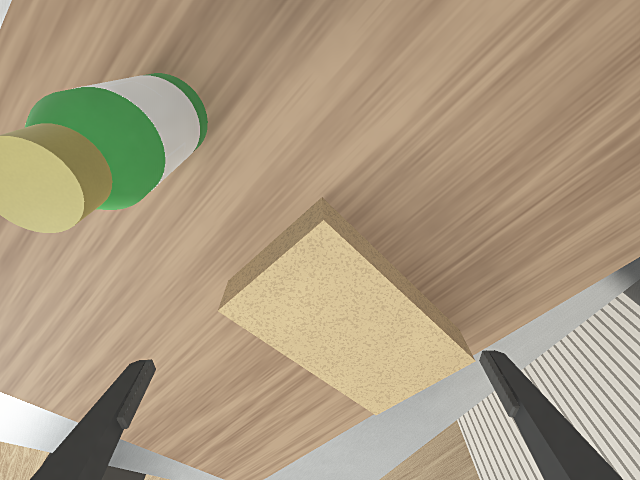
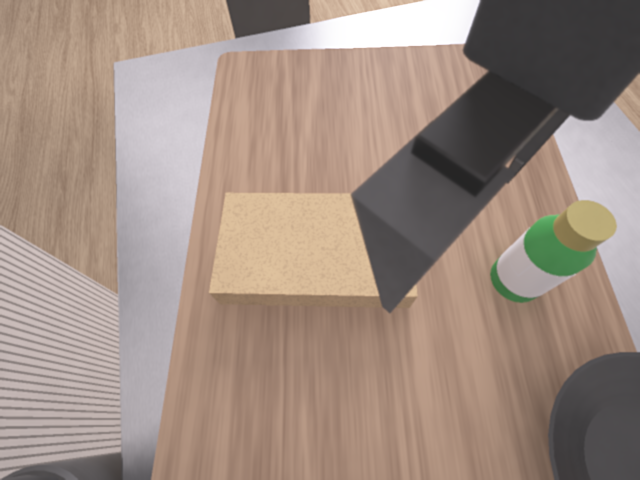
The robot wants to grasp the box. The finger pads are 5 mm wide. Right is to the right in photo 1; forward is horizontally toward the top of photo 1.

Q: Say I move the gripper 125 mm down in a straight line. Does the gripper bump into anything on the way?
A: Yes
